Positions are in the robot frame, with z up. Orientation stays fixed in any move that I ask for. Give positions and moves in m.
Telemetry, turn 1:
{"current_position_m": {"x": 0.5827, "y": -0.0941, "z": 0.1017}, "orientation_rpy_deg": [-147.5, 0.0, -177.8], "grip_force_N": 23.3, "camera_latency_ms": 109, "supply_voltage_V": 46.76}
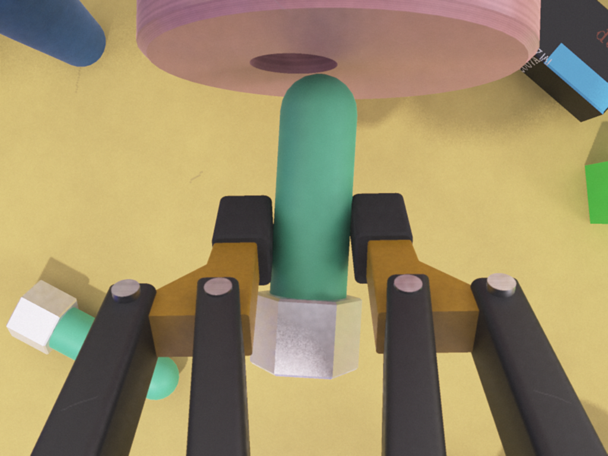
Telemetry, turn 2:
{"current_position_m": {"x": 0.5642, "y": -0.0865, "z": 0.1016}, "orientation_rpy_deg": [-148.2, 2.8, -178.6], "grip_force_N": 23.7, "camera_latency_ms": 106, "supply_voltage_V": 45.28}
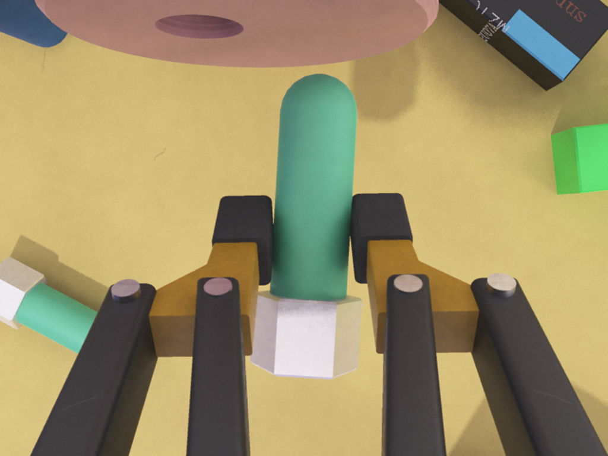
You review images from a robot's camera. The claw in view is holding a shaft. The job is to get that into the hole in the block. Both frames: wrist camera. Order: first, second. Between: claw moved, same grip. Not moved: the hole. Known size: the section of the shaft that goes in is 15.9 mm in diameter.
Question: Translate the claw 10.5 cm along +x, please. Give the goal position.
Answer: {"x": 0.6692, "y": -0.0865, "z": 0.1016}
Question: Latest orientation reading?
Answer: [-148.2, 2.8, -178.6]
